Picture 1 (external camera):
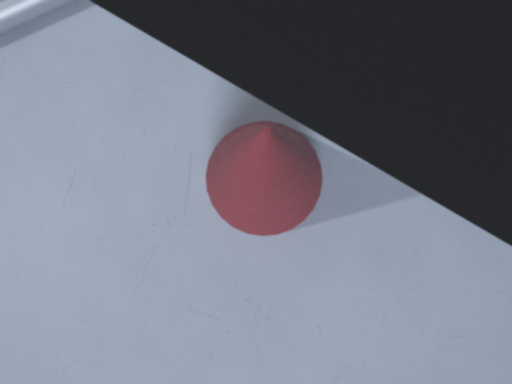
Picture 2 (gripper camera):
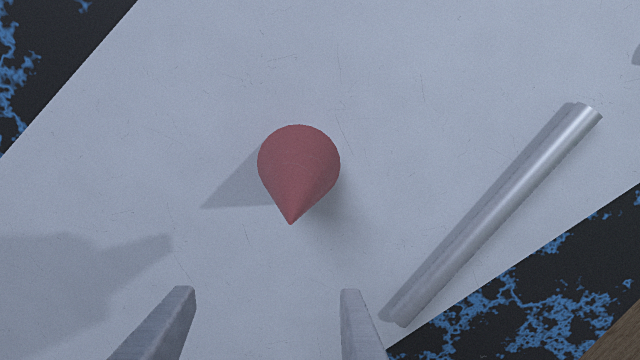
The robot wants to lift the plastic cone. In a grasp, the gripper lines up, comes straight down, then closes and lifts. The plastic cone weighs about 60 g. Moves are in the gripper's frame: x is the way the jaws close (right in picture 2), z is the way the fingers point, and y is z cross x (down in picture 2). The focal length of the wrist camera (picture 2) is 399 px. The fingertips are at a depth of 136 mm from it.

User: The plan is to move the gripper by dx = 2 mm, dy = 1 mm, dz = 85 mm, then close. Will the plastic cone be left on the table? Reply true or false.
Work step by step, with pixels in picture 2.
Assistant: Open fingertips: (245, 198) and (336, 200)
Their height above the table: 52 mm
Way in: clear.
The fingers overlap it by 29 mm from their tips.
Width at the pads: 21 mm
Once gripped, the pads press on it about 20° from head-on.
Weight: about 60 g
Center of mass: (297, 176), 1 mm horizontally from the middle of where it's gripped
The pads can hold that.
Answer: false
